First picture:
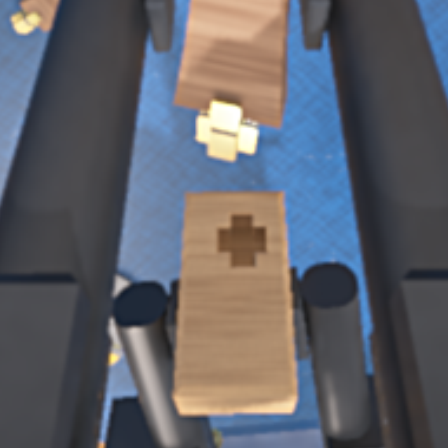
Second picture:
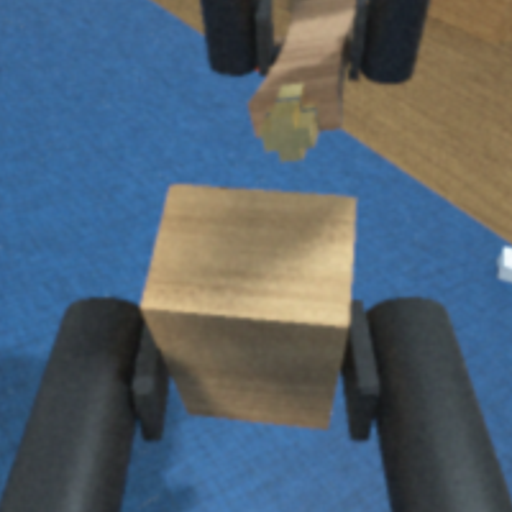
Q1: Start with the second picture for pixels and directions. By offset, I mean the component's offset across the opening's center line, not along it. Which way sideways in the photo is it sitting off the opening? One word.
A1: left

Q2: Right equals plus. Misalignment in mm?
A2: -2 mm

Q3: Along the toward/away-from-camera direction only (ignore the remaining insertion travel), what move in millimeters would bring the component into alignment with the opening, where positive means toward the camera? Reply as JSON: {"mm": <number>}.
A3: {"mm": 4}

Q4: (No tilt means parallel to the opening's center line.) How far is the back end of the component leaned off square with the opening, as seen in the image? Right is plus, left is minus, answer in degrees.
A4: 6.3°

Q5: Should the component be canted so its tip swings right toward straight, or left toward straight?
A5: Right

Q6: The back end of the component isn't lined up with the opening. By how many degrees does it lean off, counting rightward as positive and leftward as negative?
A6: +6.3°

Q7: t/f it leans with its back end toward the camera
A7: false

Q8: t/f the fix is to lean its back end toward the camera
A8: true

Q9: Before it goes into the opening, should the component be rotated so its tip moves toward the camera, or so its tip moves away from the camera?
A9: It should be rotated so its tip moves away from the camera.
